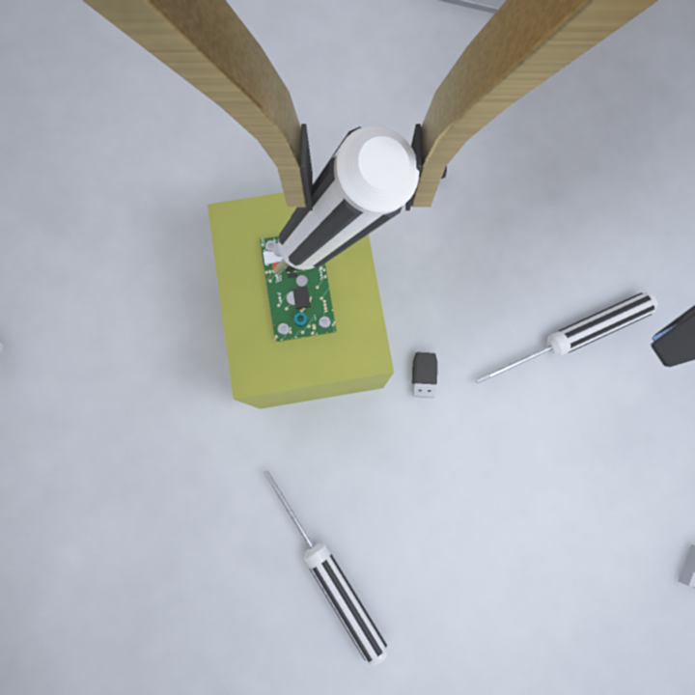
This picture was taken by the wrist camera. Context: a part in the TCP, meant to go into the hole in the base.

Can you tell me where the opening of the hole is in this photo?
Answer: (300, 318)
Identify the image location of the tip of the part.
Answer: (276, 271)
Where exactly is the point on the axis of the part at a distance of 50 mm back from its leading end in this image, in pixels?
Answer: (297, 250)
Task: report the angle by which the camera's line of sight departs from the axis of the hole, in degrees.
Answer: 14 deg
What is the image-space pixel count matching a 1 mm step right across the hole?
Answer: 1.9
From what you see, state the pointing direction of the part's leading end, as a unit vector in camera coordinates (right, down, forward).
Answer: [-0.26, 0.00, 0.97]
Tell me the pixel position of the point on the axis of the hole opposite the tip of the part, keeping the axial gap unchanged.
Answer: (287, 286)
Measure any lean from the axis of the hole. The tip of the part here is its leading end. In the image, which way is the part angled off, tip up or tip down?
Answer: Tip up
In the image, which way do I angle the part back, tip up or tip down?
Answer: Tip down
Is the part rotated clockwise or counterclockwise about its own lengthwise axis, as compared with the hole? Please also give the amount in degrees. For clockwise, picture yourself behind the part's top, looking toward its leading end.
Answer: Unclear from this view: somewhere between 19 deg clockwise and 19 deg counterclockwise. I'd look again from closer, or from another side.
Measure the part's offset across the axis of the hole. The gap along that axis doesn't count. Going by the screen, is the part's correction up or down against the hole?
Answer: The correction is down on the screen.
